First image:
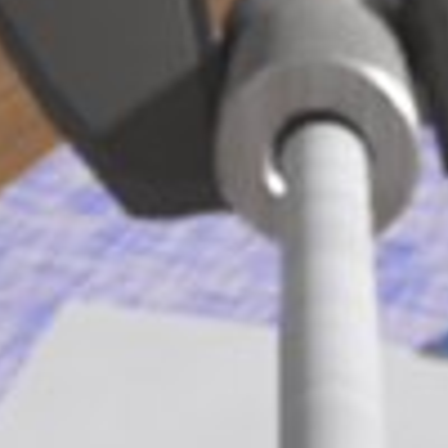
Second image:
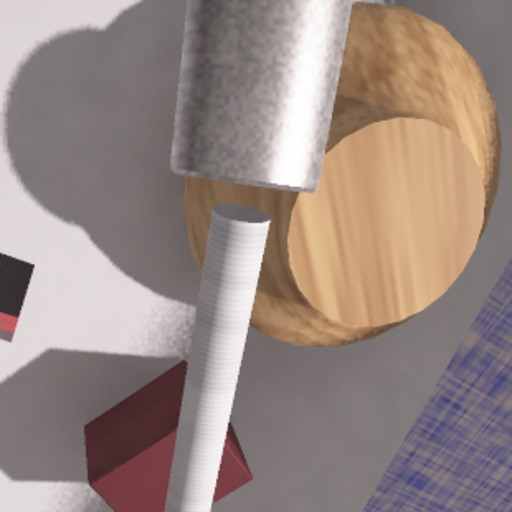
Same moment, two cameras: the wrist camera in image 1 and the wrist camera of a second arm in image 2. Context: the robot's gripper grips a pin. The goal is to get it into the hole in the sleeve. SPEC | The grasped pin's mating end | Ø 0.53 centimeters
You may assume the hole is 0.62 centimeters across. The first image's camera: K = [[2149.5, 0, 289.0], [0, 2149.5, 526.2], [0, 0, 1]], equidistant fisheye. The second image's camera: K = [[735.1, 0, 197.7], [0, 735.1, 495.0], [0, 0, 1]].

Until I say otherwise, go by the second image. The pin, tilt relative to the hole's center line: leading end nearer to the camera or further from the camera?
Nearer

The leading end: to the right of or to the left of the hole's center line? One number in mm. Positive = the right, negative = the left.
0.2

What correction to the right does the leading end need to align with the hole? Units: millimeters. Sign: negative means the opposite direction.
-0.2

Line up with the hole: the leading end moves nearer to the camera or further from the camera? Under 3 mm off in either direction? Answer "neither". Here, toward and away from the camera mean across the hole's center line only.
neither
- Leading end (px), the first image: [322, 163]
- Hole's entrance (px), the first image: [318, 156]
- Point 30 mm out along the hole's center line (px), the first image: [322, 286]
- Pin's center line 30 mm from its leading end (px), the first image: [330, 416]
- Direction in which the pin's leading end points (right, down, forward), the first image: [0.00, -0.57, 0.82]
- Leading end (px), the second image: [241, 213]
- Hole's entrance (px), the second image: [243, 182]
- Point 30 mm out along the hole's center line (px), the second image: [198, 489]
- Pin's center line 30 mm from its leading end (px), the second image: [192, 480]
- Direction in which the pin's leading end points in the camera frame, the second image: [0.15, -0.79, -0.59]
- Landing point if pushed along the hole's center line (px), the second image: [246, 183]
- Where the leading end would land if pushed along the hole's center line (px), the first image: [322, 154]
